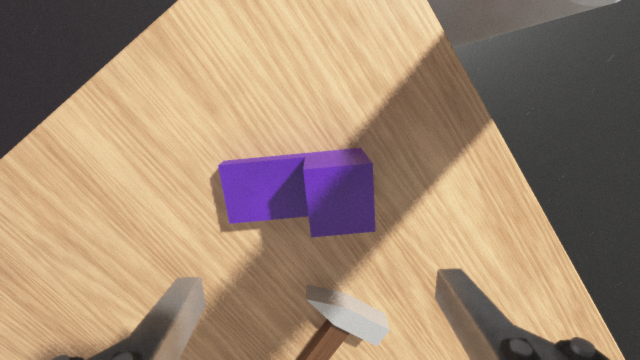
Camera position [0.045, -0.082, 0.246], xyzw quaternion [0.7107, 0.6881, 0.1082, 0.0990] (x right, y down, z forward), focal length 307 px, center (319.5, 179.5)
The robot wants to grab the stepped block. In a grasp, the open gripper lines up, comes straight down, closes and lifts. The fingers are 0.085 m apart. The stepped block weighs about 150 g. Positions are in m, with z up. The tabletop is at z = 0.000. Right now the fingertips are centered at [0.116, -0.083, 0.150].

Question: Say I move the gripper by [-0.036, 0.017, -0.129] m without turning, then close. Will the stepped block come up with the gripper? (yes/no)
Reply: no

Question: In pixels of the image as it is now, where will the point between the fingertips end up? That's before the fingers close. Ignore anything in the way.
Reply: [338, 135]

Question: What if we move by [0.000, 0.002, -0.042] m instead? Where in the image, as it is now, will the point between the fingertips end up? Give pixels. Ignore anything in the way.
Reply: [322, 234]

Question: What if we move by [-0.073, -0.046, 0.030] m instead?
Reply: [85, 80]

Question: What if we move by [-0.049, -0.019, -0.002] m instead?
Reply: [256, 156]

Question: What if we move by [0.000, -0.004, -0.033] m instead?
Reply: [310, 244]

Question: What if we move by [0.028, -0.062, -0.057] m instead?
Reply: [210, 271]

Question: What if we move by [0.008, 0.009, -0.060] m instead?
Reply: [334, 232]

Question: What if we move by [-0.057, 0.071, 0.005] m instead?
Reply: [553, 127]
